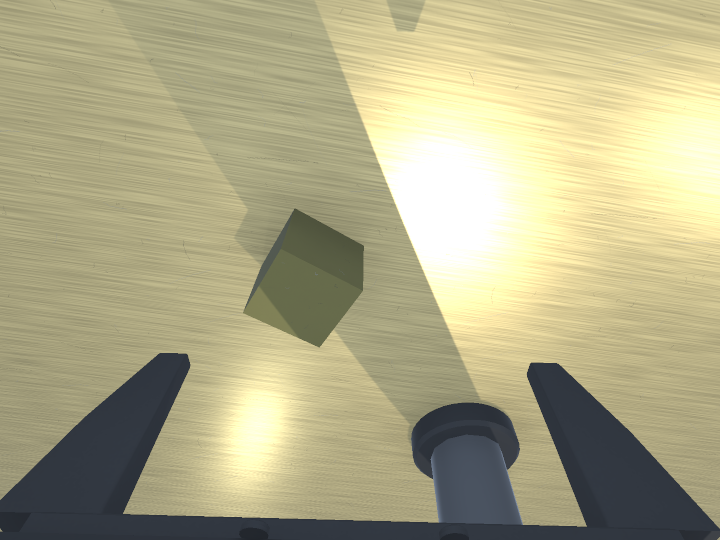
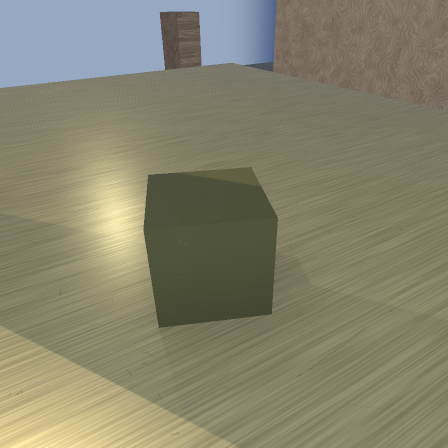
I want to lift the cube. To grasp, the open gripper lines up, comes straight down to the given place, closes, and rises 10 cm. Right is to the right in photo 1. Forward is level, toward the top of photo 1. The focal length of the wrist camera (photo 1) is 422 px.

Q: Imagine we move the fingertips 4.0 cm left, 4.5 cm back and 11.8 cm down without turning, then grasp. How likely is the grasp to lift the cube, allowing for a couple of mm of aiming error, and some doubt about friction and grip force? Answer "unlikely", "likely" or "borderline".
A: likely
